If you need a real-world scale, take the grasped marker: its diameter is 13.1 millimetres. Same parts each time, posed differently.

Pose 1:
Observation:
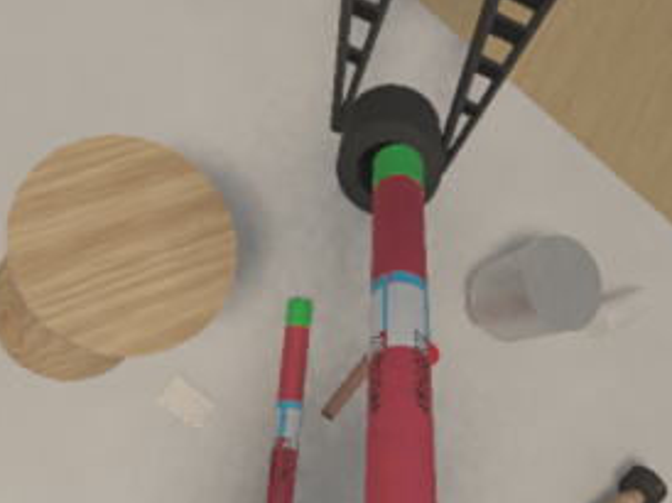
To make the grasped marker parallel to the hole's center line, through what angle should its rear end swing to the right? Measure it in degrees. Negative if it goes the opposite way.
-2.0
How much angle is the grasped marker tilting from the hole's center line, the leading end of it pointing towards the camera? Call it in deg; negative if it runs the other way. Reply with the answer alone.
7.0
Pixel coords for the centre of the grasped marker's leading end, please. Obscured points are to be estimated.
[398, 163]
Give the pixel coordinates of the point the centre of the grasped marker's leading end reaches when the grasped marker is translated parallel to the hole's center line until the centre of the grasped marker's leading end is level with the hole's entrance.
[400, 123]
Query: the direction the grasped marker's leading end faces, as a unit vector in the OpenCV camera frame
[0.01, -0.66, 0.75]
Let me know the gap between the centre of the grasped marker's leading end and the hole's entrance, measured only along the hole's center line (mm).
26.7 mm

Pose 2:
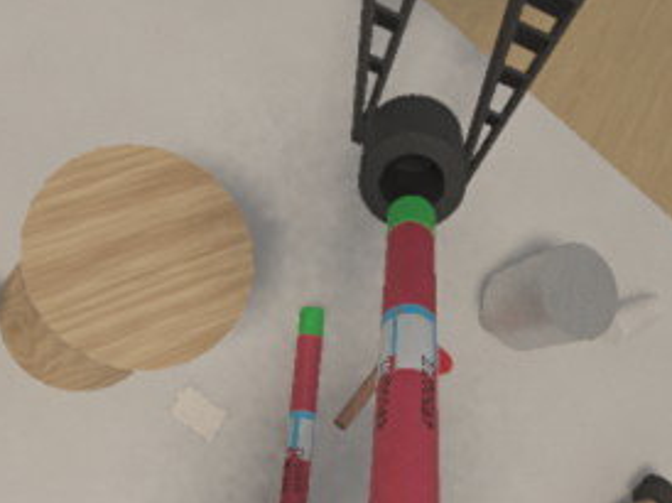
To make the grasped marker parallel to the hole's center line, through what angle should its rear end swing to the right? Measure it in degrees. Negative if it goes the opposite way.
0.0
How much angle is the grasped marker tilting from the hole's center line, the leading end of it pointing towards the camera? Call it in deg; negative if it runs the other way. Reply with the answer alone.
0.0
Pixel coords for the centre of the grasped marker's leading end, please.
[411, 215]
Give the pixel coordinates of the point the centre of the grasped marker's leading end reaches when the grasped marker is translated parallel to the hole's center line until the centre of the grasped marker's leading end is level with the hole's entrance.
[412, 183]
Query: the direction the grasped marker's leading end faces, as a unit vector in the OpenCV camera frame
[0.04, -0.56, 0.83]
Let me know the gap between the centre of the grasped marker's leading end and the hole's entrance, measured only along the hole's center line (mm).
19.1 mm

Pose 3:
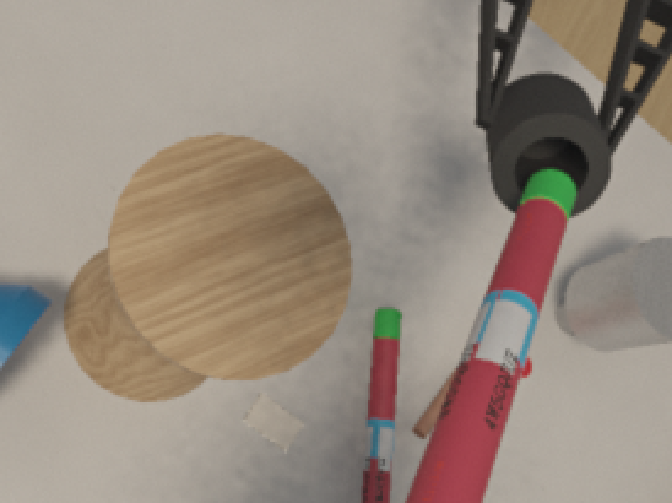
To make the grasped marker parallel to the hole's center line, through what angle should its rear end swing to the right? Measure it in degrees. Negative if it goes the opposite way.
16.9
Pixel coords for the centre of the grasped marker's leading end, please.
[551, 189]
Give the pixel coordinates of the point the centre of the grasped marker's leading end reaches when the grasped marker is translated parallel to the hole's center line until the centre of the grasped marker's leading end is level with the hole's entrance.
[550, 182]
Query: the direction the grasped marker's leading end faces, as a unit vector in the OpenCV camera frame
[0.32, -0.60, 0.73]
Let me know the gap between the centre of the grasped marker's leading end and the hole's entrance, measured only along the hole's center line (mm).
4.1 mm
